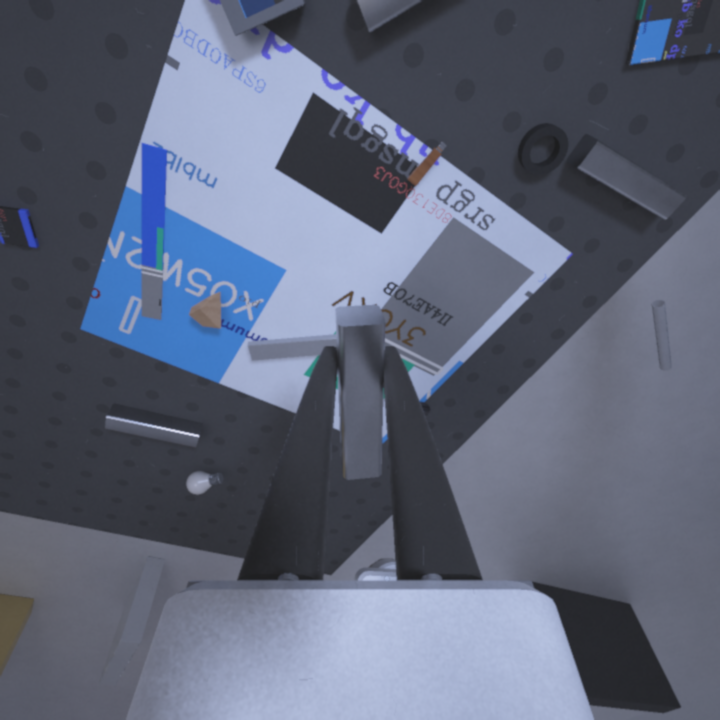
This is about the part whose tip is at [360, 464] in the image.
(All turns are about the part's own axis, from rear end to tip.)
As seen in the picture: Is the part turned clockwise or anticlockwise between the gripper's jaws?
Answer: anticlockwise
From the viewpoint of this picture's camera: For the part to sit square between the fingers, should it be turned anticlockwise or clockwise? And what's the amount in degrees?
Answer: clockwise, 7°
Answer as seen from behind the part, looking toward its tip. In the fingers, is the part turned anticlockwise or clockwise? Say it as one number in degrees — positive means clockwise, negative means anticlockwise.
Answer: -7
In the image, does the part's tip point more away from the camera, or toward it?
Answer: away
